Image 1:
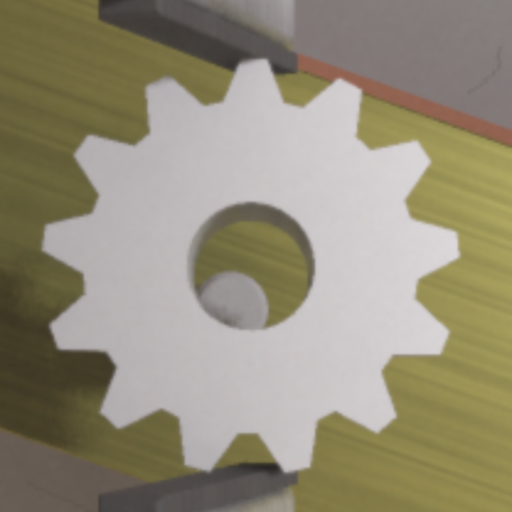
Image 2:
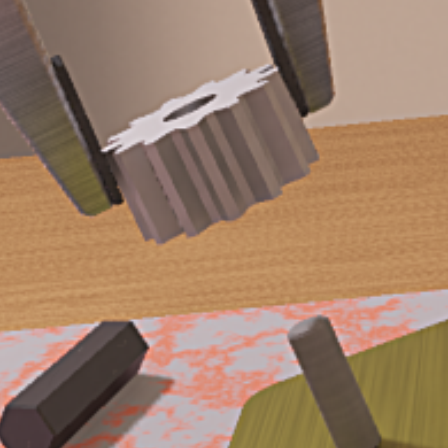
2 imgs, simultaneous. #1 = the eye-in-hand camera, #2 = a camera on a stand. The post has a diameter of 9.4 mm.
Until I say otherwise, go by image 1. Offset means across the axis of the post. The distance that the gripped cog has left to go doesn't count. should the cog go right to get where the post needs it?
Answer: no

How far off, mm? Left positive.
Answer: -2.1 mm

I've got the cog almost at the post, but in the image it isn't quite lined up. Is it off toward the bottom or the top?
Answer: top

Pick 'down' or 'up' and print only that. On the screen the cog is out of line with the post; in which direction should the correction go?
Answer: down

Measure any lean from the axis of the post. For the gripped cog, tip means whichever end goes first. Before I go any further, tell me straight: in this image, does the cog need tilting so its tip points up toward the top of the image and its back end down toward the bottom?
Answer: Yes

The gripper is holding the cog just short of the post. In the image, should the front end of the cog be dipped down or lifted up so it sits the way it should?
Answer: up
